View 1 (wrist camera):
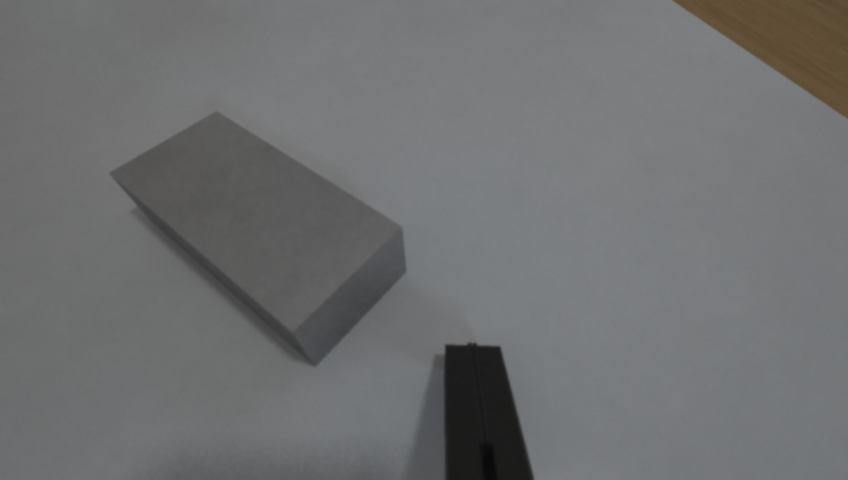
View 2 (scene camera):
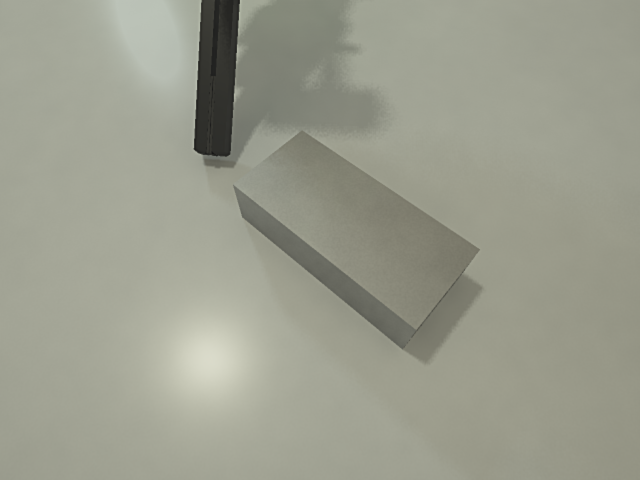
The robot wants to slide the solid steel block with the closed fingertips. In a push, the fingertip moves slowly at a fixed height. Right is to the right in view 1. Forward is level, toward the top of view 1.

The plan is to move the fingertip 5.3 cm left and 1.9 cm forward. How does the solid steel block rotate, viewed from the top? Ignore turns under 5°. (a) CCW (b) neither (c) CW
c

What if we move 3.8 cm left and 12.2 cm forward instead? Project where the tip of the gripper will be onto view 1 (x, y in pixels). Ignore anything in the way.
(372, 107)

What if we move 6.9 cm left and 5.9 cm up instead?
(107, 239)
